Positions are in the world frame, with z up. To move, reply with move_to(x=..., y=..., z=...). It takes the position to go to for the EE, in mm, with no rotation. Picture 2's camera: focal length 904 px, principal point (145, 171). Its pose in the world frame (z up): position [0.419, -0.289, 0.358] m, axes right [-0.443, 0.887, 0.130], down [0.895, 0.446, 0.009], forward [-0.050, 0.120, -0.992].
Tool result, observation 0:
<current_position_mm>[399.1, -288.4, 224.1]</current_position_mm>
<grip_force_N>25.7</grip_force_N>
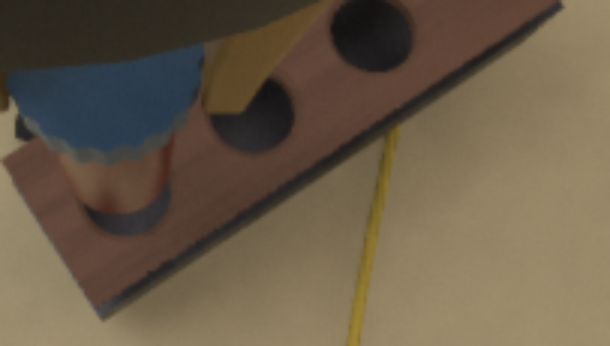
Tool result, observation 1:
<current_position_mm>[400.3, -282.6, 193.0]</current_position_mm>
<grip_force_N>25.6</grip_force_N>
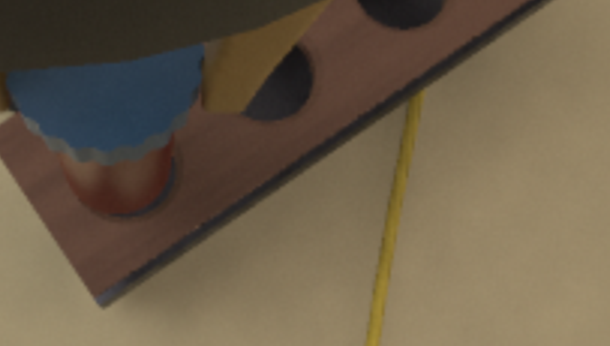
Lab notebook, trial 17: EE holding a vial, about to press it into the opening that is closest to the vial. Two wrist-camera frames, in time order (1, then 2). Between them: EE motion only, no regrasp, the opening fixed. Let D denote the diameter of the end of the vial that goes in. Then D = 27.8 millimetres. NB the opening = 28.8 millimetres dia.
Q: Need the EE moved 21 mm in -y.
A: move_to(x=400.3, y=-303.6, z=193.0)
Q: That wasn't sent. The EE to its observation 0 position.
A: move_to(x=399.1, y=-288.4, z=224.1)
